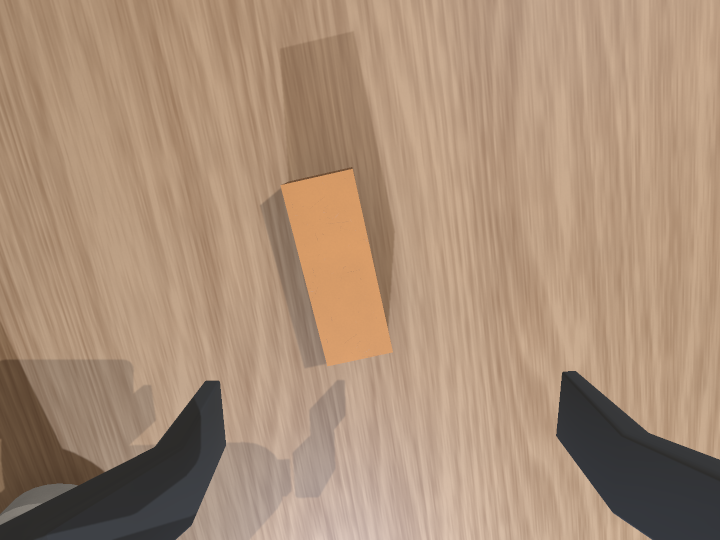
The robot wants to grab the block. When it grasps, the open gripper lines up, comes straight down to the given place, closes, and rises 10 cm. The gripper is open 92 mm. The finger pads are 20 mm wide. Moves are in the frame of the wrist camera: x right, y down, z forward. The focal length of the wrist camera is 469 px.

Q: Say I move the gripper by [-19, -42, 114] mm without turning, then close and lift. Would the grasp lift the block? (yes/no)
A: yes

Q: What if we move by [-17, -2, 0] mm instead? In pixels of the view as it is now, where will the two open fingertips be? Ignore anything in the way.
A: [161, 406] and [498, 397]

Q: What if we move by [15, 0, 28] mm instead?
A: [291, 388] and [567, 381]

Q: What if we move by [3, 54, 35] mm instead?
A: [260, 537] and [523, 528]

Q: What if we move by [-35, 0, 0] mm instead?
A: [95, 414] and [432, 405]
